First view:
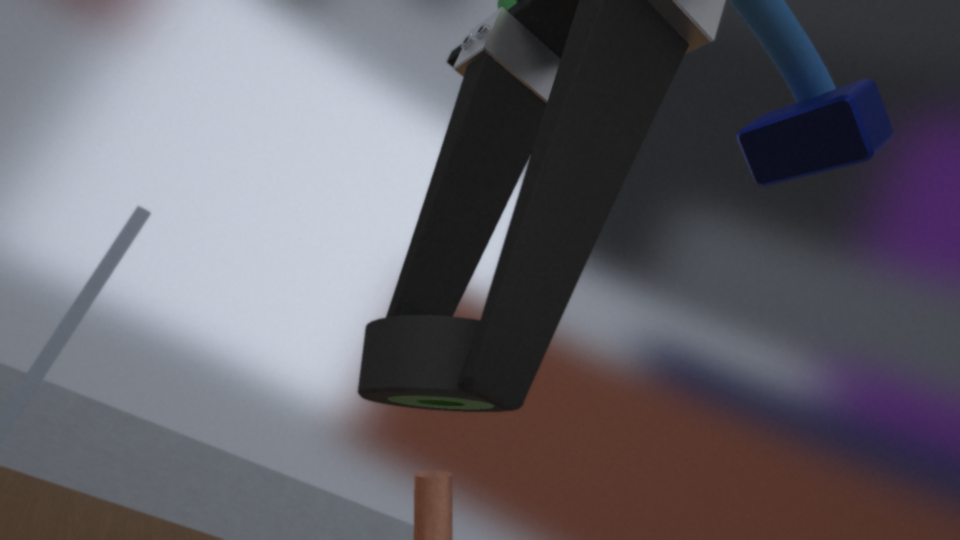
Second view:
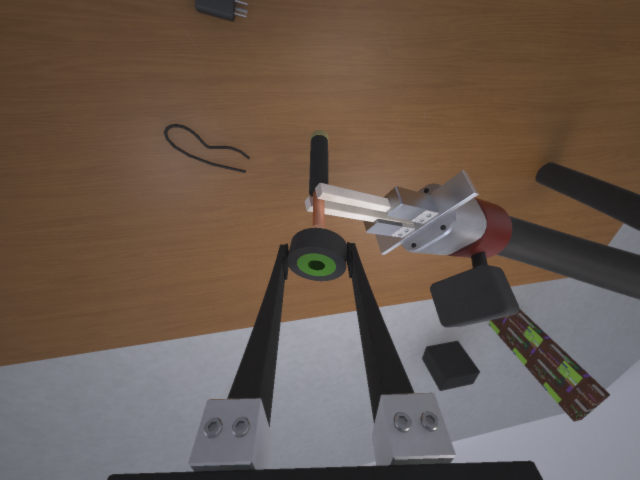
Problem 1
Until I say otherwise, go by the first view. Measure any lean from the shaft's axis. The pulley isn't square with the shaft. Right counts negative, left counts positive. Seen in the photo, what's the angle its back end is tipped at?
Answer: -4°

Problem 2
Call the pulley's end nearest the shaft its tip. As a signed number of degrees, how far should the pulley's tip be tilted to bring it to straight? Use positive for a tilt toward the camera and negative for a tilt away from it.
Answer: -10°

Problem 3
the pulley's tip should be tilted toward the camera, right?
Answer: no

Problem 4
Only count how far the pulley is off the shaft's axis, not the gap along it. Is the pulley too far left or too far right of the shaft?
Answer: right

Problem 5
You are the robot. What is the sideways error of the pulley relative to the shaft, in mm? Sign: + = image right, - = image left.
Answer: +1.4 mm
